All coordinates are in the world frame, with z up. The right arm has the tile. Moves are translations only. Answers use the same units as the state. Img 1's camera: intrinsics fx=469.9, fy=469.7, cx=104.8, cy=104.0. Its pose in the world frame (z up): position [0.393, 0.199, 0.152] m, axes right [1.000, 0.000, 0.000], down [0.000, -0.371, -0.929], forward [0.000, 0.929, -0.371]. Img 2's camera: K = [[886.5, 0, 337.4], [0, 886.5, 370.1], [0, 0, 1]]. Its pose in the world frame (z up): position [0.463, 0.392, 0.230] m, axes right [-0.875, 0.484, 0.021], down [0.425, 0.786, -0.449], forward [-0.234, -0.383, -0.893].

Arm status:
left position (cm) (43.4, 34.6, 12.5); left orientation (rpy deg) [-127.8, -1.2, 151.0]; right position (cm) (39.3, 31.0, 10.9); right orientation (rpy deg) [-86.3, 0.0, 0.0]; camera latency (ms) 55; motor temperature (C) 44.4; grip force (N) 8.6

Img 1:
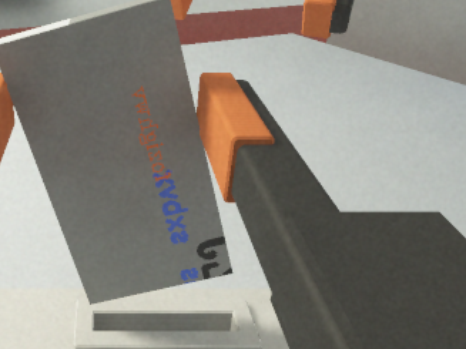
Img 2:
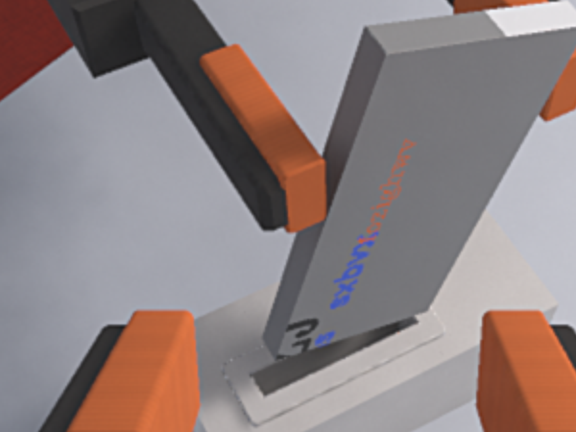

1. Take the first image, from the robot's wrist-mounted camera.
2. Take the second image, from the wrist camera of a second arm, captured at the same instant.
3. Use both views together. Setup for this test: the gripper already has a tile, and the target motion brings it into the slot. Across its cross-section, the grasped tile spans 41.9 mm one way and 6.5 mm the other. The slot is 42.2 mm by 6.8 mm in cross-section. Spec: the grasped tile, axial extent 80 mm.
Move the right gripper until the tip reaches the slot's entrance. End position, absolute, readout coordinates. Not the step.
(39.5, 30.8, 9.6)
